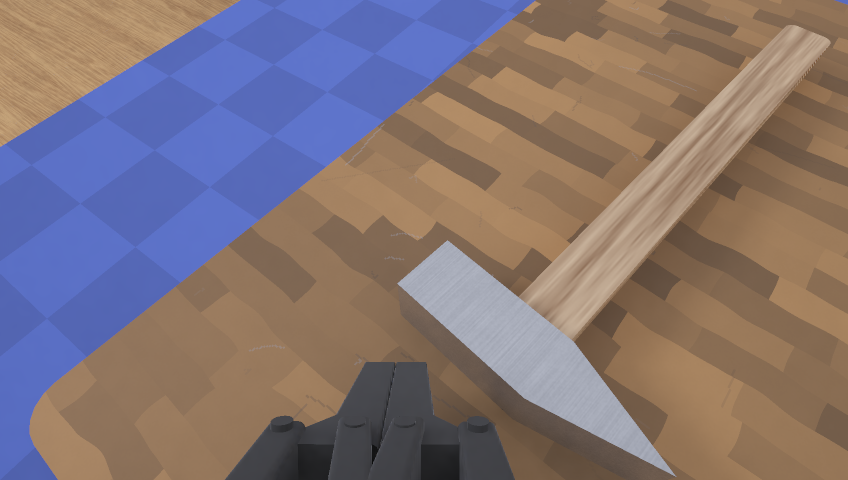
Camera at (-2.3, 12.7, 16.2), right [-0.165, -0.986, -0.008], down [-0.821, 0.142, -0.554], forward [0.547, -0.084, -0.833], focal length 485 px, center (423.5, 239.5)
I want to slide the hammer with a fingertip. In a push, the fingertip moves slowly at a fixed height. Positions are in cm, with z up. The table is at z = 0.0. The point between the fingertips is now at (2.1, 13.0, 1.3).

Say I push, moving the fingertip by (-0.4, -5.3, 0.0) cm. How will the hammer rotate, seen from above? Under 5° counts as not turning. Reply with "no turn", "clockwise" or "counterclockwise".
counterclockwise

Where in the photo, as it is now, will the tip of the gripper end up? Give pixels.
(568, 376)

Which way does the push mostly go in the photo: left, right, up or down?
right

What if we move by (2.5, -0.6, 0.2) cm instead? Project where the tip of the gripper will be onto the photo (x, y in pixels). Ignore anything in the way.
(402, 311)
